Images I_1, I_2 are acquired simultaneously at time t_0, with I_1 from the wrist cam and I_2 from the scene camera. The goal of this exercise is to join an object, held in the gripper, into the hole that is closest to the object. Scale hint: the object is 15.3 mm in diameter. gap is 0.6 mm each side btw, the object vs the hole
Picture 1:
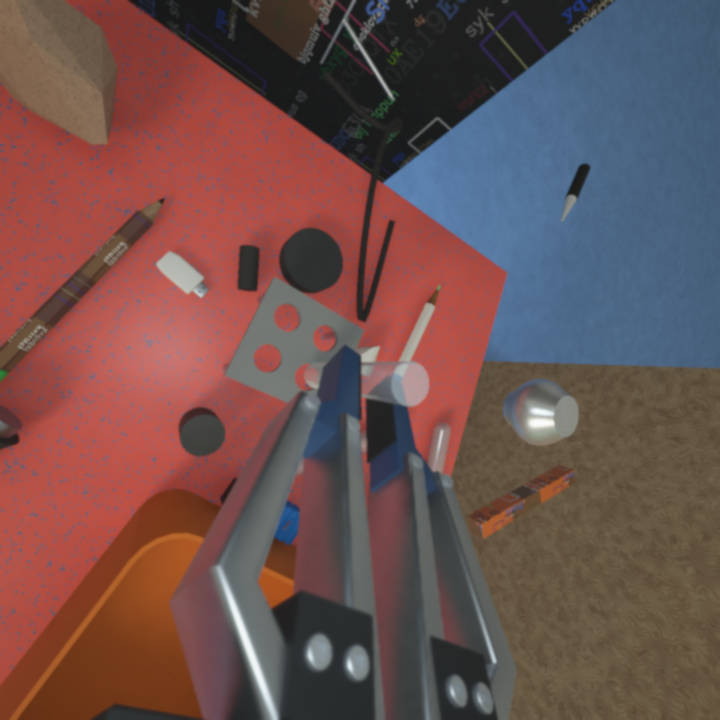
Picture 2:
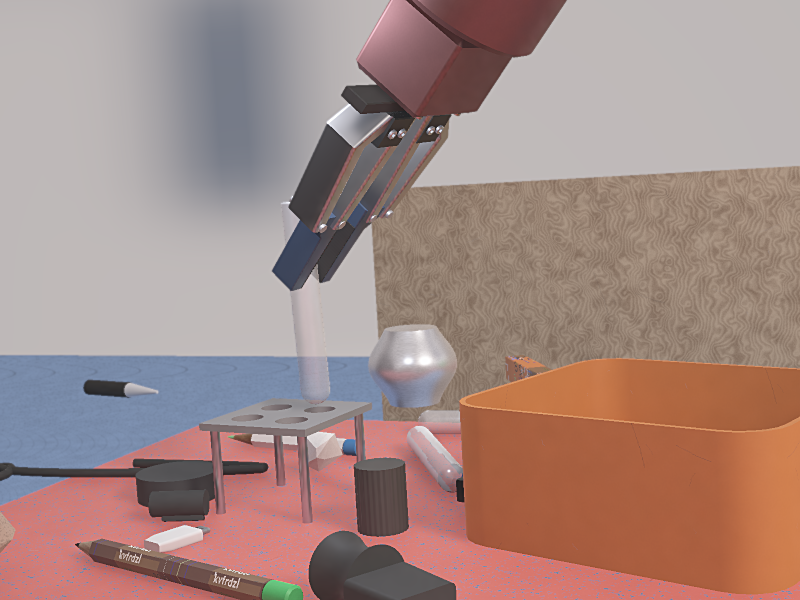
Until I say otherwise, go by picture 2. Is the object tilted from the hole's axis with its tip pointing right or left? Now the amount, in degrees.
2° right
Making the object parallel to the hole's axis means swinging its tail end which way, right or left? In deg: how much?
2° right
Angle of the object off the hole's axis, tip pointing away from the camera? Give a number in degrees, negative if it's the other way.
3
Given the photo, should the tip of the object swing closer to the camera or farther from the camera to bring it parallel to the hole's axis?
Closer
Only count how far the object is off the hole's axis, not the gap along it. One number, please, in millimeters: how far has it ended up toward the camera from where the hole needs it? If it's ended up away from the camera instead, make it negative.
-3 mm
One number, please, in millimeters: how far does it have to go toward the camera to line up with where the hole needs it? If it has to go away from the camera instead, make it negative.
+3 mm
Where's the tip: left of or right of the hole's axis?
Left
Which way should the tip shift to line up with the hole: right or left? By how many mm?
1 mm right
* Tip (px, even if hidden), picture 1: (313, 375)
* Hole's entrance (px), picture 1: (307, 377)
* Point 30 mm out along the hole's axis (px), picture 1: (326, 380)
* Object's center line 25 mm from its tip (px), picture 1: (327, 376)
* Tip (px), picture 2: (316, 403)
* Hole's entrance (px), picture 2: (319, 409)
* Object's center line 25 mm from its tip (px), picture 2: (312, 357)
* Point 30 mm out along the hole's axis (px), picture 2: (315, 352)
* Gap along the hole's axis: 3 mm
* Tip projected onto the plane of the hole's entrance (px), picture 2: (317, 408)
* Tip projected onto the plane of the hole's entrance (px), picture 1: (311, 374)
